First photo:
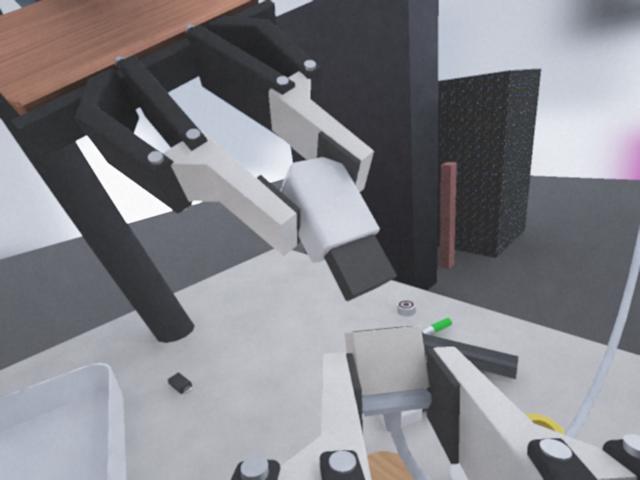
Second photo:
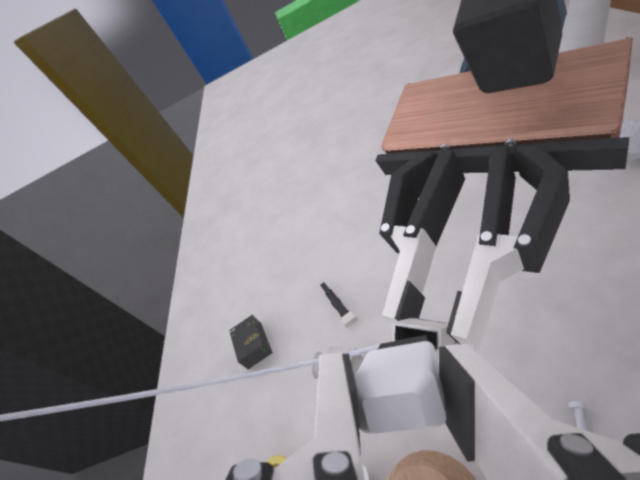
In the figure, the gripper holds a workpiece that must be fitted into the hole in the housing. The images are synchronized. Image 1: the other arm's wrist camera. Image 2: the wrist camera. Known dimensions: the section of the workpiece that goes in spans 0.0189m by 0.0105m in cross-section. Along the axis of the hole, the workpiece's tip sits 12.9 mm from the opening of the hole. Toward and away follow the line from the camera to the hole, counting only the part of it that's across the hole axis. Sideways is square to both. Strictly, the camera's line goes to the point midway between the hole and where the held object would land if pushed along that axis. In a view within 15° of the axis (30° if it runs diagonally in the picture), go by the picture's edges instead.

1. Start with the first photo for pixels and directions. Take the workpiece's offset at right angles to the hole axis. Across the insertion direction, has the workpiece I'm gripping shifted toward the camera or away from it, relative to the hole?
It has shifted away from the camera.

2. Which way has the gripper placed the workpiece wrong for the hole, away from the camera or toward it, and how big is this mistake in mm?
Away from the camera, 1.7 mm.

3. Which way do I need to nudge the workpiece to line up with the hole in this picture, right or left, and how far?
Right, 2.2 mm

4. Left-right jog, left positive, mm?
-2.2 mm

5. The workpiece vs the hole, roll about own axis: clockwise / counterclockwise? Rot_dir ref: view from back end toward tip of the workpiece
counterclockwise

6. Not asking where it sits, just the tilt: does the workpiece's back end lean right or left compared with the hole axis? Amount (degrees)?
left, 20.6°

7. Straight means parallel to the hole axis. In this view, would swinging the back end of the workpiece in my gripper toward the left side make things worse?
Yes
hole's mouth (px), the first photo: x=380, y=329
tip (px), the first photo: x=369, y=290
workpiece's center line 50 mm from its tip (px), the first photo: x=306, y=171
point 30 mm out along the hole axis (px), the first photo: x=369, y=240
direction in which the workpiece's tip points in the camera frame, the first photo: [0.43, 0.86, -0.26]
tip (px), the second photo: x=406, y=352
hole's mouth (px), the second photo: x=415, y=341
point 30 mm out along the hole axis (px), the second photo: x=383, y=352
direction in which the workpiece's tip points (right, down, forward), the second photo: [0.30, 0.00, 0.95]
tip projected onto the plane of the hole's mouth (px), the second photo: x=418, y=347
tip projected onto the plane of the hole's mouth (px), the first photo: x=374, y=329
